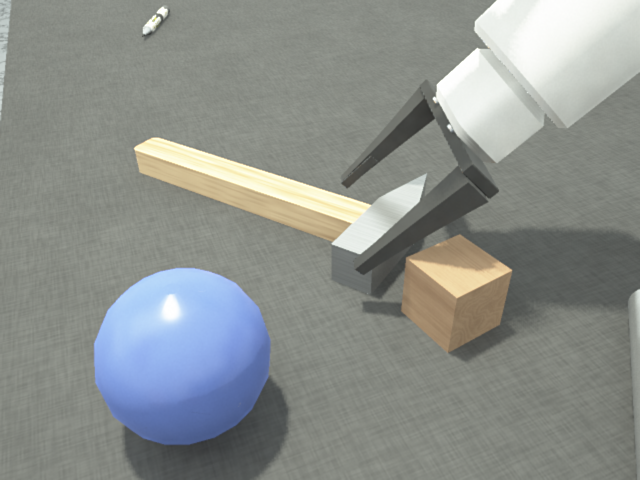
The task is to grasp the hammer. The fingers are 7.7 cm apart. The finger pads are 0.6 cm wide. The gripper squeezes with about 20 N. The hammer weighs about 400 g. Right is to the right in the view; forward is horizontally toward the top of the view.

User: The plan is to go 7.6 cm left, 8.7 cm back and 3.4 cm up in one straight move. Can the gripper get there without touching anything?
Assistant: No.
